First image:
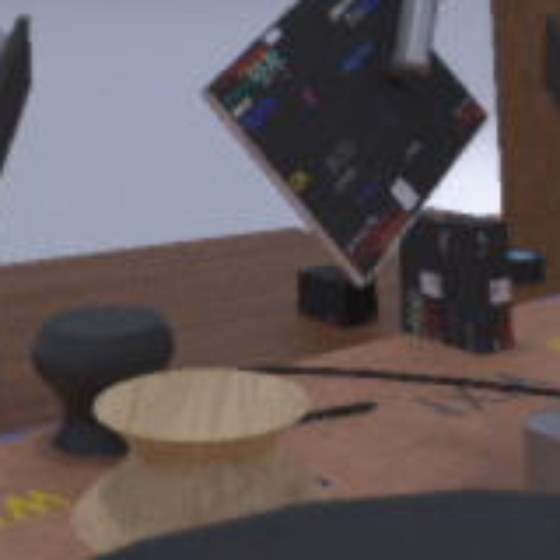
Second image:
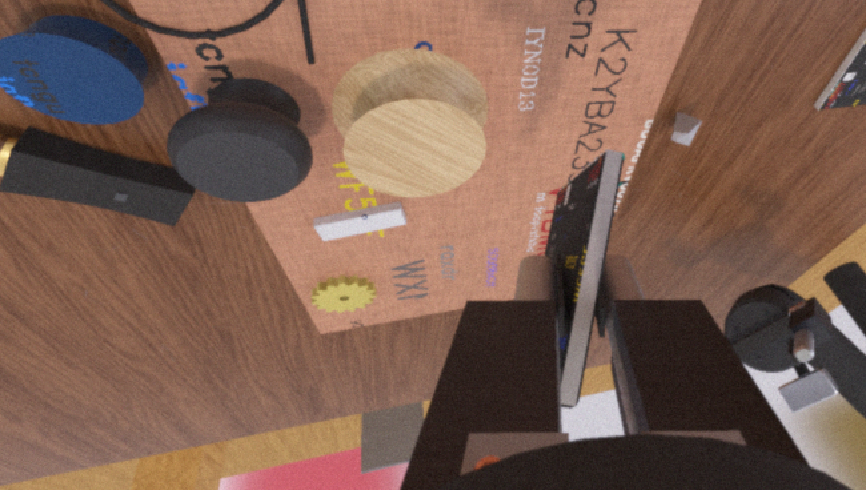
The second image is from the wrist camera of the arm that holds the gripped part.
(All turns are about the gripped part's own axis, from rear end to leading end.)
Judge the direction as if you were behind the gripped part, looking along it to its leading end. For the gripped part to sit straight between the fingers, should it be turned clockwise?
No

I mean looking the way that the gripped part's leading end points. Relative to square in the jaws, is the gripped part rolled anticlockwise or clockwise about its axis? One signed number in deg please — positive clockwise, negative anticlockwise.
+12

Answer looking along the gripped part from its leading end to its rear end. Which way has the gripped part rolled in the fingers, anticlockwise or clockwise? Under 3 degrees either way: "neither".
Anticlockwise

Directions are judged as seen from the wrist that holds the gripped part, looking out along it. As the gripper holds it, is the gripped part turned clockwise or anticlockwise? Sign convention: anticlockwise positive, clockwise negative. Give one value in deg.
-12

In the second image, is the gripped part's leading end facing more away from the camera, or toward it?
Away
